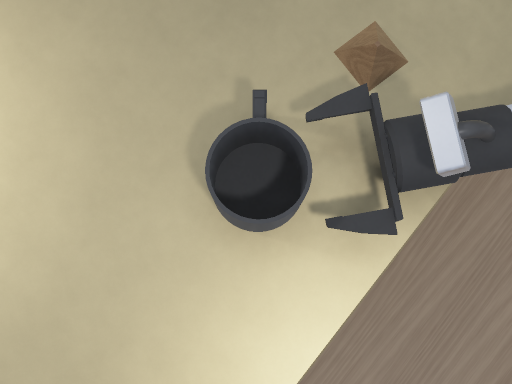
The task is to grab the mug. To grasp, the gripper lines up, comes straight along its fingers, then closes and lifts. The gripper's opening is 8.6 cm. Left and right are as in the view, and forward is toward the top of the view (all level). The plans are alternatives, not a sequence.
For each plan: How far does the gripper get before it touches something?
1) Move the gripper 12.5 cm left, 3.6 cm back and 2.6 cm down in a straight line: About 2.7 cm
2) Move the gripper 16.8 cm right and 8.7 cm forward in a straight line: All the way
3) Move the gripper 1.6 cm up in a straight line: All the way
